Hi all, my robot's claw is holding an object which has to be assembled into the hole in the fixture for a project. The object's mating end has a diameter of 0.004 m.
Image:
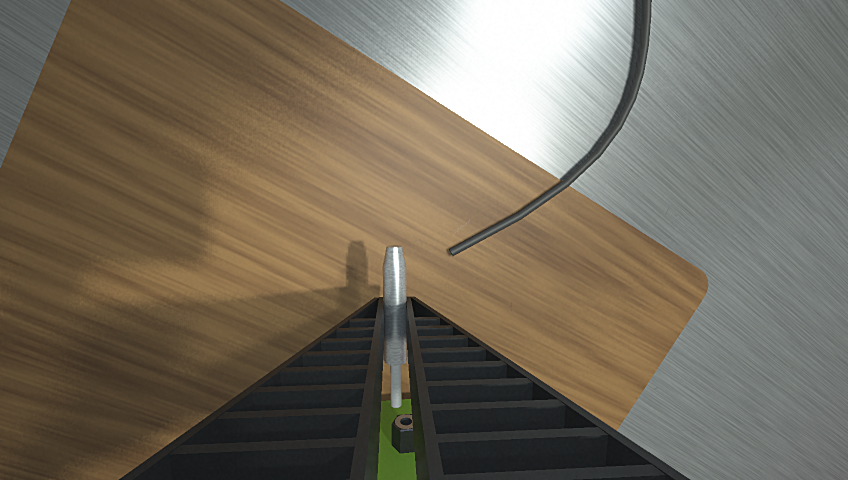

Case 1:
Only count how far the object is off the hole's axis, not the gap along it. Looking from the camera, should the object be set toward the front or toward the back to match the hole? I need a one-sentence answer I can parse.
It should be set toward the back.

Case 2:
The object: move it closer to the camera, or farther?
Farther

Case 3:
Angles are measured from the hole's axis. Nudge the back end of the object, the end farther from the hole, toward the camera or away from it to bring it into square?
Toward the camera

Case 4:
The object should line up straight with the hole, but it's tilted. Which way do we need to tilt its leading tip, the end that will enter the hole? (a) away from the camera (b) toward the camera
a

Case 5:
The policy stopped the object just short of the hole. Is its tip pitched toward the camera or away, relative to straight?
Its tip is pitched toward the camera.

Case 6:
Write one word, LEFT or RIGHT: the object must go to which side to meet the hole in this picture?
RIGHT

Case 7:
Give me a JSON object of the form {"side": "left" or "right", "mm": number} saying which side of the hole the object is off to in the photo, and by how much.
{"side": "left", "mm": 3.8}
